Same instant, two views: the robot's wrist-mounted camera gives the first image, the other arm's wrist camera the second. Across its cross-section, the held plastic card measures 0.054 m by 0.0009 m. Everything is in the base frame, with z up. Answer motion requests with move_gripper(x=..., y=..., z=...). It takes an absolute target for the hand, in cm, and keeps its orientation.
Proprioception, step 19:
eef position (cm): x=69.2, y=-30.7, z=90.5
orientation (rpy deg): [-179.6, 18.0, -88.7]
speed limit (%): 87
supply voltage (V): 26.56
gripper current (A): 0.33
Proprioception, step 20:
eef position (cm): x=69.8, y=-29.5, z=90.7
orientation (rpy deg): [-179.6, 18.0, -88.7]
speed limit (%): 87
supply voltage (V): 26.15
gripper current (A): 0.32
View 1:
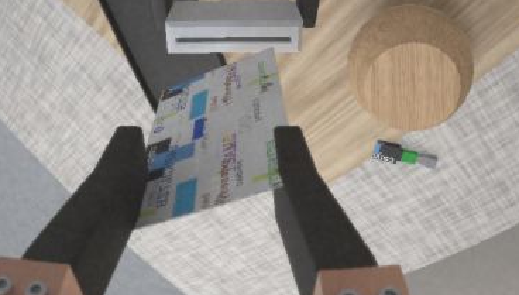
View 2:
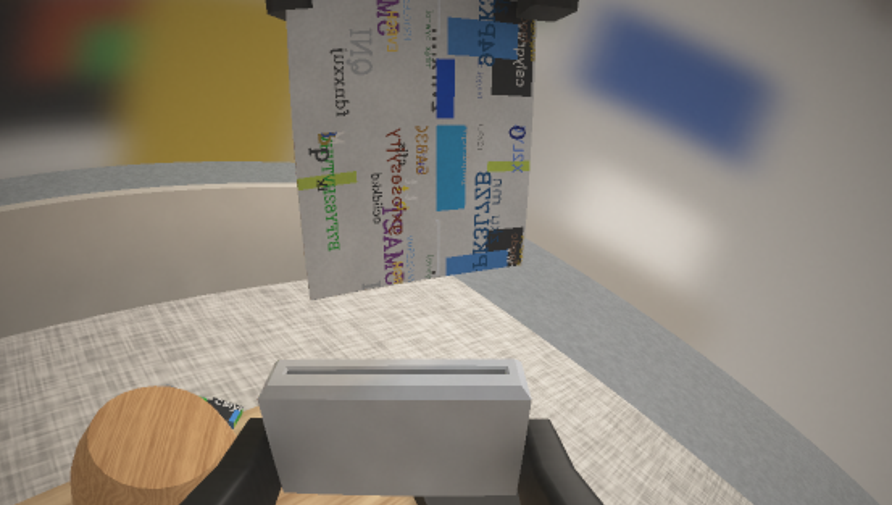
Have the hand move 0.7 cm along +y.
move_gripper(x=69.8, y=-28.8, z=90.7)
